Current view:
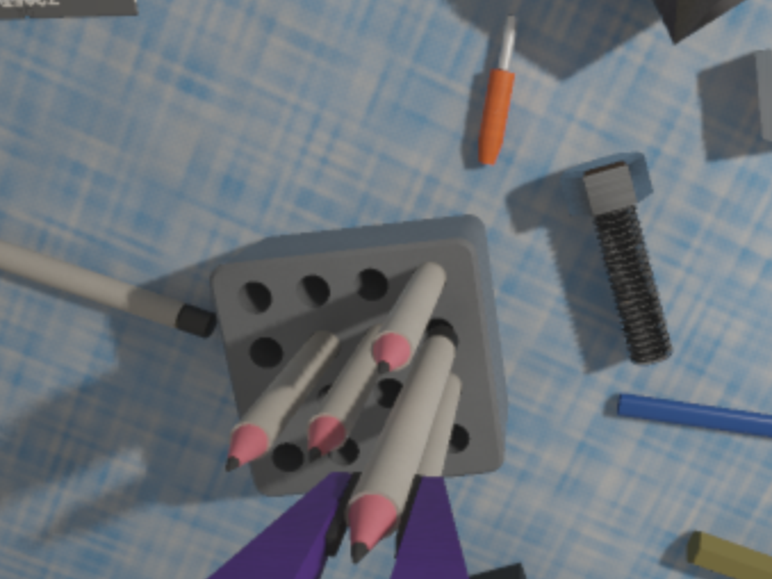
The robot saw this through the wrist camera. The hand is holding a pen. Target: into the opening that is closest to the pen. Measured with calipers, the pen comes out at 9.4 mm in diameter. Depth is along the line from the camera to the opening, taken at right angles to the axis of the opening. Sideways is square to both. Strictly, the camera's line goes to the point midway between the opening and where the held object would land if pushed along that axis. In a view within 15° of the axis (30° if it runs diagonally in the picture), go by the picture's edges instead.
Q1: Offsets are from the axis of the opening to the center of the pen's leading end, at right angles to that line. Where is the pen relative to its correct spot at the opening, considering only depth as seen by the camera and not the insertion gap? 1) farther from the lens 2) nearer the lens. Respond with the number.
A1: 2
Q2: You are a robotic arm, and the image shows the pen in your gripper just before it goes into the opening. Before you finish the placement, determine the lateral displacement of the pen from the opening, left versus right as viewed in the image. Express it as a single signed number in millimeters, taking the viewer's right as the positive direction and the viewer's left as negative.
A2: +2 mm
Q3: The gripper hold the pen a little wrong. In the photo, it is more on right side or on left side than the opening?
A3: Right side
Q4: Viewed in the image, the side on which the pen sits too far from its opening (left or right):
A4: Right
